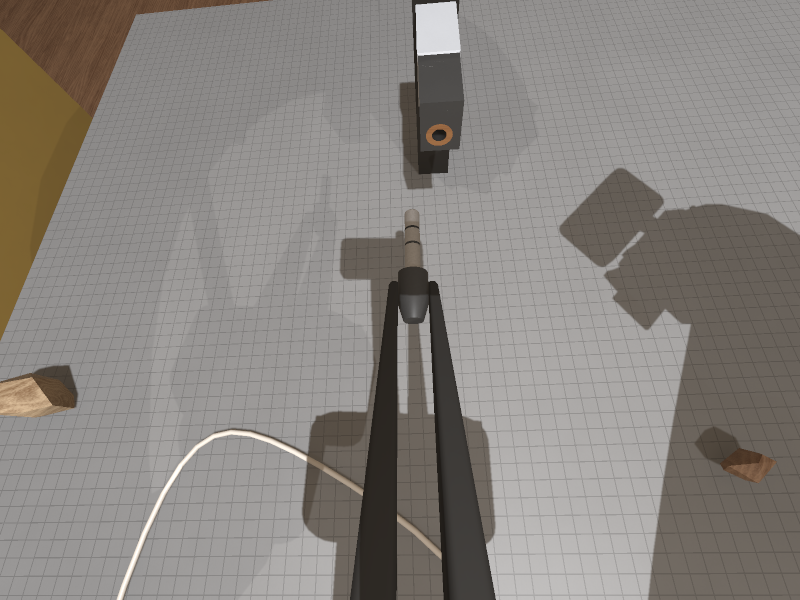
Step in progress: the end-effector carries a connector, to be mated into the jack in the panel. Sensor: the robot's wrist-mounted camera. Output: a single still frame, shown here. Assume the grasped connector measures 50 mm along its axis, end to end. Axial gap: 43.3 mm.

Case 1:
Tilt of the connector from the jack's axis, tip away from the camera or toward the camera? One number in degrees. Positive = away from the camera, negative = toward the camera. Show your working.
Tip at (411, 211)
50 mm back along its center line: (413, 320)
If it were straight, that would be at (413, 320)
The difference has a component of 0.0 px toward the camera
At about 0.86 px/mm, that's 0.0 / 0.86 = 0.0 mm
Its rear end leans asin(0.0 / 50) = 0° that way
=> 0
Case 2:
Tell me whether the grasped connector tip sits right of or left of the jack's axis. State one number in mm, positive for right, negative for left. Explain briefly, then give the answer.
Tip at (411, 211), jack at (439, 135)
Gap along the axis ≈ 43.3 mm
Pushed straight in, it lands at (410, 137)
Its miss has a component of 28.6 px left
Scale that way ≈ 2.09 px/mm
Offset = 28.6 / 2.09 = 13.7 mm
=> -13.7
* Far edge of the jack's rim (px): (439, 141)
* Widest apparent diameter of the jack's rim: 15 px
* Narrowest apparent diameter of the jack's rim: 12 px
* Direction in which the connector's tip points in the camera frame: [0.00, -0.93, 0.38]
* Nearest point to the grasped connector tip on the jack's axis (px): (443, 210)
